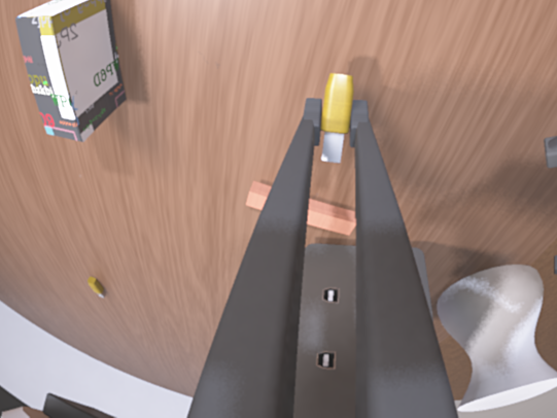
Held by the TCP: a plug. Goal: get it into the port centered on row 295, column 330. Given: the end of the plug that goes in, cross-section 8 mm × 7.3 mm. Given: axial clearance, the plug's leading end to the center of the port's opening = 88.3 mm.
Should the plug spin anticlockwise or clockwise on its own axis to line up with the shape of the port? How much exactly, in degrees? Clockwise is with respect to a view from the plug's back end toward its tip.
Clockwise, 2 deg
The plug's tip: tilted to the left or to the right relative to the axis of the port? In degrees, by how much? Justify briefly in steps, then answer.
Tip at (330, 159)
30 mm back along its center line: (340, 84)
If it were straight, that would be at (333, 93)
The difference has a component of 6.4 px to the right
At about 2.7 px/mm, that's 6.4 / 2.7 = 2.4 mm
Its back end leans asin(2.4 / 30) = 5° that way, so its tip points to the left
So: Left, 5 deg
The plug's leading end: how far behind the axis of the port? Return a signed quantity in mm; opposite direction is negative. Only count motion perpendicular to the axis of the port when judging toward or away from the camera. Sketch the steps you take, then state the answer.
Tip at (330, 159), port at (330, 295)
Gap along the axis ≈ 88.3 mm
Pushed straight in, it lands at (326, 276)
Its miss has a component of 18.3 px away from the viewer
Scale that way ≈ 1.47 px/mm
Offset = 18.3 / 1.47 = 12.4 mm
So: 12.4
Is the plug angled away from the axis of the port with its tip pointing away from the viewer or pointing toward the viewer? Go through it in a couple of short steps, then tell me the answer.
If it were straight, the plug would be seen about 51° from end-on
It's seen about 75° from end-on
Its back end leans 75 - 51 = 24° away from the viewer, so its tip points toward the viewer
So: Toward
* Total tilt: 25 deg
